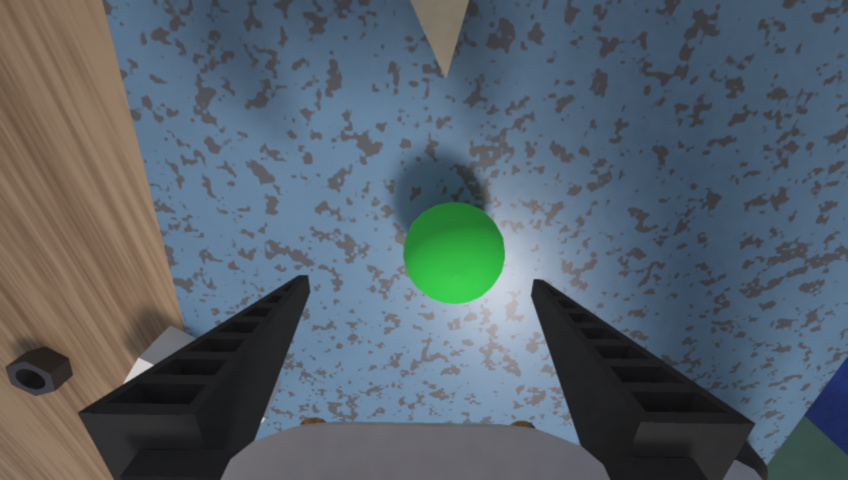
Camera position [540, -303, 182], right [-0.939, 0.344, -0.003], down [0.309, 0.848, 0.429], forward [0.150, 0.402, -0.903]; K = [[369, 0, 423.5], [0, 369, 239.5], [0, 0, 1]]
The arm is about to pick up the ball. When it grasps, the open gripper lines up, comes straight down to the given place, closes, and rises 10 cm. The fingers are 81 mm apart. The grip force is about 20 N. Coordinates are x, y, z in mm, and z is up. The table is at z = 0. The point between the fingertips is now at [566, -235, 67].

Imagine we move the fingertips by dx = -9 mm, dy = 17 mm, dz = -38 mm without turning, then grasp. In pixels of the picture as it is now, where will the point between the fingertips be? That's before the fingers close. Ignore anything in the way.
[451, 265]

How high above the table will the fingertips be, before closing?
30 mm

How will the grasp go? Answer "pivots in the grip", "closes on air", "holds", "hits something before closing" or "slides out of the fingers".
holds
